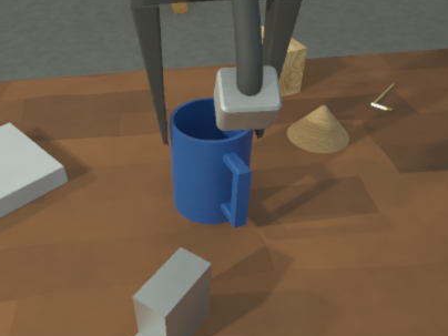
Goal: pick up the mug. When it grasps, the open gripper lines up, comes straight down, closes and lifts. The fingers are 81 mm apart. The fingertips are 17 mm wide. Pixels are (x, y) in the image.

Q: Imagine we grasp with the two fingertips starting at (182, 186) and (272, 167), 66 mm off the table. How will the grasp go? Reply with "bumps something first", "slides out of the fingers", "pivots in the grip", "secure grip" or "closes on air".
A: secure grip
